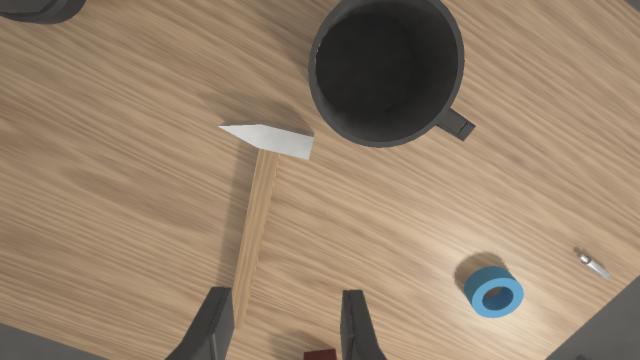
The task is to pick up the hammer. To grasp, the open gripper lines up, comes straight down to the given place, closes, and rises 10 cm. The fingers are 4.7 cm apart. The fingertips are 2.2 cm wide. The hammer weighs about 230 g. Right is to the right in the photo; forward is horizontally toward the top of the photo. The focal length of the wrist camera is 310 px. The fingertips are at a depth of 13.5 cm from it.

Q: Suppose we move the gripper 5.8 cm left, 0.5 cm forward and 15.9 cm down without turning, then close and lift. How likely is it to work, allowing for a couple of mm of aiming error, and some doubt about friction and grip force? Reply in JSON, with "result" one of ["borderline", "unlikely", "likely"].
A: {"result": "unlikely"}
